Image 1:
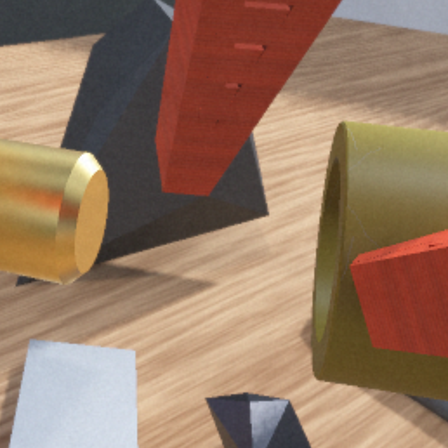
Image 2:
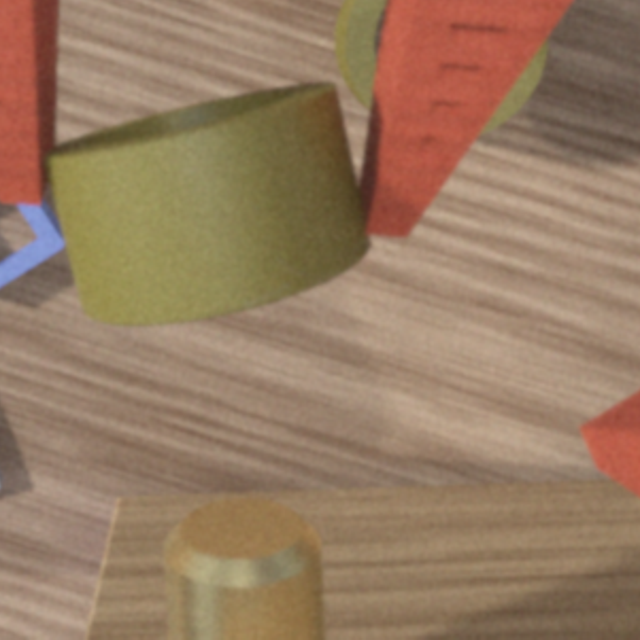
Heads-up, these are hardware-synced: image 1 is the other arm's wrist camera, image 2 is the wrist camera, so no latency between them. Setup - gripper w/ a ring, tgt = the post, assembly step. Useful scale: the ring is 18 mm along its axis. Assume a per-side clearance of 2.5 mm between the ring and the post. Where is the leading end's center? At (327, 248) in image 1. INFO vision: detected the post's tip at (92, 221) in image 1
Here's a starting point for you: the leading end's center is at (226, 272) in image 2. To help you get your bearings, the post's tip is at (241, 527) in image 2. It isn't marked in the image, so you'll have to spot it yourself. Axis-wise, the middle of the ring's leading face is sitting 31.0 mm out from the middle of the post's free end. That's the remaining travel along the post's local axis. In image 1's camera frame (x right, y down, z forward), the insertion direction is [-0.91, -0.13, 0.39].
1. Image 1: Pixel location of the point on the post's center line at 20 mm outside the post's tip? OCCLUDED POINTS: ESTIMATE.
(238, 249)

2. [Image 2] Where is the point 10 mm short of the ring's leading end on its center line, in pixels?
(205, 186)

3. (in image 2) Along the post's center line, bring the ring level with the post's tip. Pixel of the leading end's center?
(241, 536)

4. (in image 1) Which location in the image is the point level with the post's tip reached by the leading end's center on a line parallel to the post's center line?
(93, 205)

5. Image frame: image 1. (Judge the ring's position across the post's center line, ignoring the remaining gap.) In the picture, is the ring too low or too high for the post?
It's too high in the picture.

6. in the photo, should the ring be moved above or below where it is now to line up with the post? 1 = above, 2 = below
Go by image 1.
2

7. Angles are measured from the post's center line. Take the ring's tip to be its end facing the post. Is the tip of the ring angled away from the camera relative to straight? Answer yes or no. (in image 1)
no

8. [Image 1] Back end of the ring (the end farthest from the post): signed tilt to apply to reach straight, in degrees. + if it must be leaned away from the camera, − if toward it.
-10°

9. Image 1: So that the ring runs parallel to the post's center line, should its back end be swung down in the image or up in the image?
down

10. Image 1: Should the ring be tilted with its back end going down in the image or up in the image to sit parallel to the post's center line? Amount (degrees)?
3° down
